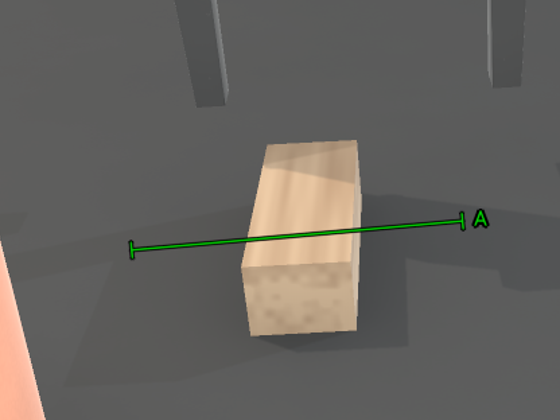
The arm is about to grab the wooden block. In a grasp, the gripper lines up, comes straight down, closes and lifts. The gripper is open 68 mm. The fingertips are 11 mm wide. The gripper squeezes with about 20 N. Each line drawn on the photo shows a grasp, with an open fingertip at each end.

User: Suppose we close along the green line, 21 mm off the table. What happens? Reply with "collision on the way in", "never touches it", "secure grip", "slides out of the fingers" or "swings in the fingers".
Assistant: never touches it
